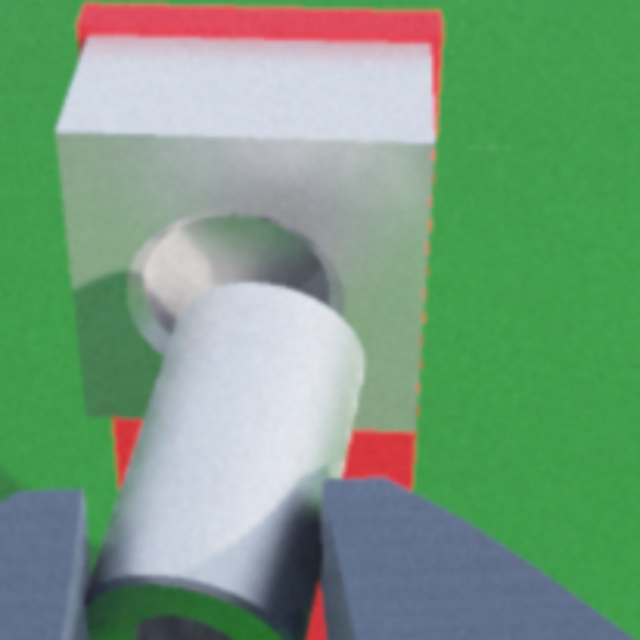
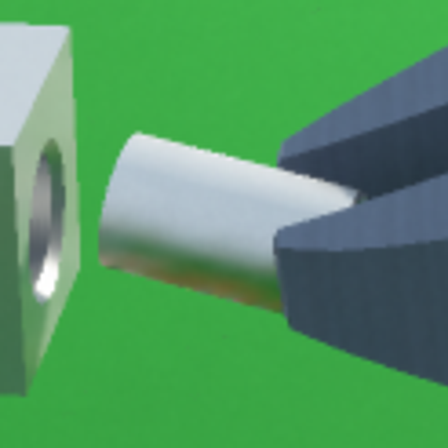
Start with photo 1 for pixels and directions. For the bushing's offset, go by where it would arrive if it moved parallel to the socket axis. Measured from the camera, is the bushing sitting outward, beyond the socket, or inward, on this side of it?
Inward
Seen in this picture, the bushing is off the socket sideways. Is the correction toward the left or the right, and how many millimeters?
Toward the left, 4 mm
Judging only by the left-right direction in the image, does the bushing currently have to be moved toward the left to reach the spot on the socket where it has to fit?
Yes
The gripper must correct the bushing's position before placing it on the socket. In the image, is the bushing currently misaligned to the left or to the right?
To the right
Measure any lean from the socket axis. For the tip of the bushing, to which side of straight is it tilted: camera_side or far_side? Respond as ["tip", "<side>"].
["tip", "camera_side"]
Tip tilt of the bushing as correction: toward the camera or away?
As correction, the tip should be tilted 9° away from the camera.
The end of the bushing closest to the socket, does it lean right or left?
It leans right.
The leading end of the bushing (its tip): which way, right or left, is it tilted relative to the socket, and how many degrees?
Right, 7°
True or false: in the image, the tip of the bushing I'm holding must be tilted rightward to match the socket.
False
